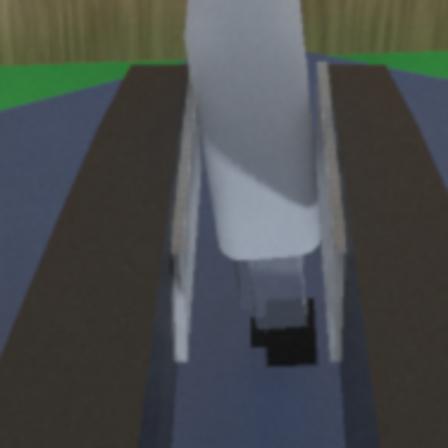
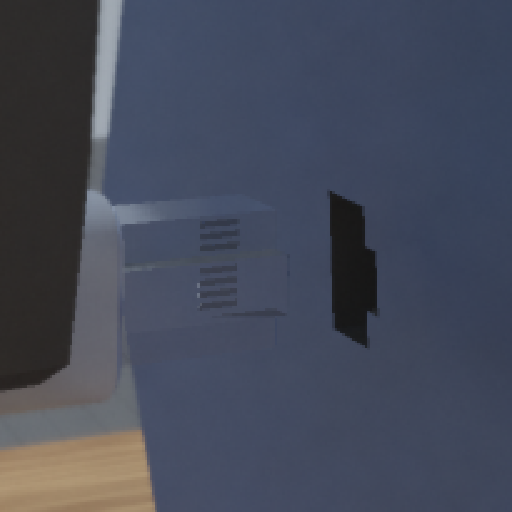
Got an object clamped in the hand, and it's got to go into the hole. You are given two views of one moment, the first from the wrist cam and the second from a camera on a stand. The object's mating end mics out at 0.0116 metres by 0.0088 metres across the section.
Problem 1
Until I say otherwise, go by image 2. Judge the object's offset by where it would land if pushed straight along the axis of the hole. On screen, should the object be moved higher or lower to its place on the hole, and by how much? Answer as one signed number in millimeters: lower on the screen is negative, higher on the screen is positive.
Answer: -1.0 mm

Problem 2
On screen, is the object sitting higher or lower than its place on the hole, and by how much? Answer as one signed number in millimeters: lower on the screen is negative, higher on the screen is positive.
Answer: +1.0 mm

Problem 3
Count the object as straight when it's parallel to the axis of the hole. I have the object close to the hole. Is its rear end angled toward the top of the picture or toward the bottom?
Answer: Top

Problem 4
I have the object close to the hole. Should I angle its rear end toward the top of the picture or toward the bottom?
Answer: Bottom

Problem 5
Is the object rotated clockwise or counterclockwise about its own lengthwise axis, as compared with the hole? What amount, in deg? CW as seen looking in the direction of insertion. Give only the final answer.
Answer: 0°

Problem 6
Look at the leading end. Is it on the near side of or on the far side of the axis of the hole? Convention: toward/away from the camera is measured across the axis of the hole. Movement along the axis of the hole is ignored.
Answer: near side

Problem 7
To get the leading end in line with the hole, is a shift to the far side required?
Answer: yes

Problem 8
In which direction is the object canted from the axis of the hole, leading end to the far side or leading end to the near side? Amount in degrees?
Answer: far side, 4°

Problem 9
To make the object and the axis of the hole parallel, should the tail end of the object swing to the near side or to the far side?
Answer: far side

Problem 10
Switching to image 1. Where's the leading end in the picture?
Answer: (281, 293)

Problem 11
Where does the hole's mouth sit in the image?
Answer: (291, 331)

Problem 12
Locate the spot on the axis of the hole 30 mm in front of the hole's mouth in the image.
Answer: (284, 161)

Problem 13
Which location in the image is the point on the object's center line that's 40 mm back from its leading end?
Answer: (249, 58)

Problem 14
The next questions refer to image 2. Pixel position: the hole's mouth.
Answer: (348, 268)

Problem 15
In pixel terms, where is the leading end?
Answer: (260, 270)

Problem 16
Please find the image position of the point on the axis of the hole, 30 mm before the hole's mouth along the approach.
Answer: (6, 319)

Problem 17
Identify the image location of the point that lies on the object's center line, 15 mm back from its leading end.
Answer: (92, 288)

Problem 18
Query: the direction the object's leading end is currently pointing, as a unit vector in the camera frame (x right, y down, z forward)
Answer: [0.88, -0.03, 0.48]

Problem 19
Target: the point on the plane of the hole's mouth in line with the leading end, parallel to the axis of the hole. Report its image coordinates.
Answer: (353, 256)

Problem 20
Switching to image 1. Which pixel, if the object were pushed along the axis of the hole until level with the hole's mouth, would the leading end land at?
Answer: (282, 339)
